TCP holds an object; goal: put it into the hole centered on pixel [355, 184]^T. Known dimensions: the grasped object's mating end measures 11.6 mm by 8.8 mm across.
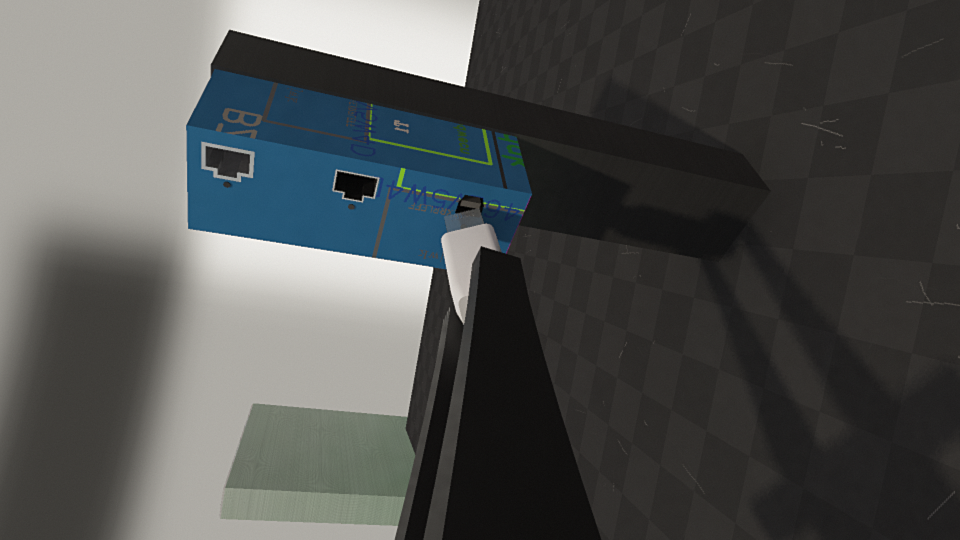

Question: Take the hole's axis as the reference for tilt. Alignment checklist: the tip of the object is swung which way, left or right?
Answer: left
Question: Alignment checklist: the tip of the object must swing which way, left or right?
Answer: right
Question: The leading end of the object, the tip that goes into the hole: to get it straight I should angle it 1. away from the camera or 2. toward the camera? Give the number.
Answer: 2
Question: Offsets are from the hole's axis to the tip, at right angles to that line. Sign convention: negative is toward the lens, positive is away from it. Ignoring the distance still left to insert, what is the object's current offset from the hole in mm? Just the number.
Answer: 12.3
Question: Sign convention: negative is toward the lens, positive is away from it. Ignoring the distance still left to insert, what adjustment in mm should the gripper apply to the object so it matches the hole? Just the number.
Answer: -12.3
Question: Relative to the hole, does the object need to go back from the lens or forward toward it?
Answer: Forward toward the lens, 12.3 mm.
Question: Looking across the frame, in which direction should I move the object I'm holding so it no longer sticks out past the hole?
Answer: To the left.
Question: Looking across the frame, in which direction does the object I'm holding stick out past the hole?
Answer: To the right.
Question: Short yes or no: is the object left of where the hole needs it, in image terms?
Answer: No
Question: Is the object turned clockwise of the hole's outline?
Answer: No.
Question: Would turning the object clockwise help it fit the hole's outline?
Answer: Yes.
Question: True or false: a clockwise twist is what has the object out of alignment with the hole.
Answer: False
